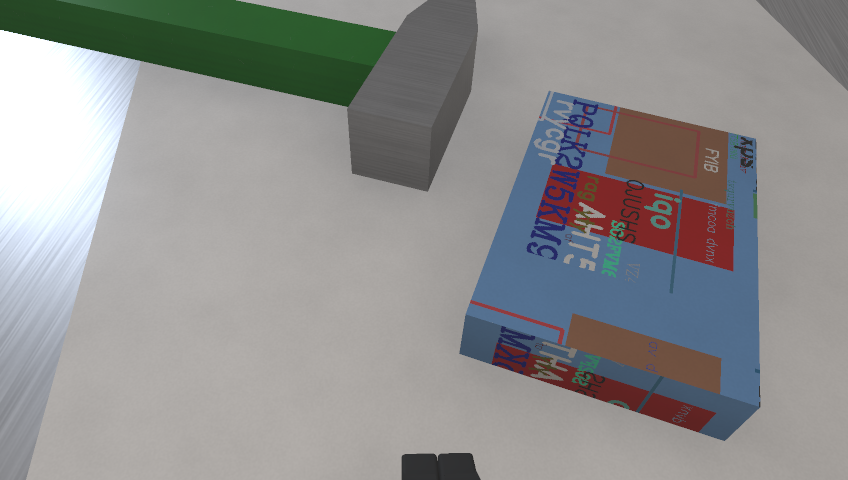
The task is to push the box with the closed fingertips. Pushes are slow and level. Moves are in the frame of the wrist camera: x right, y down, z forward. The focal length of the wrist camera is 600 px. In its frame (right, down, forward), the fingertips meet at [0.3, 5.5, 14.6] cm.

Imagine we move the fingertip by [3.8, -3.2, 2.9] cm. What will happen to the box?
It slides along with almost no turn.
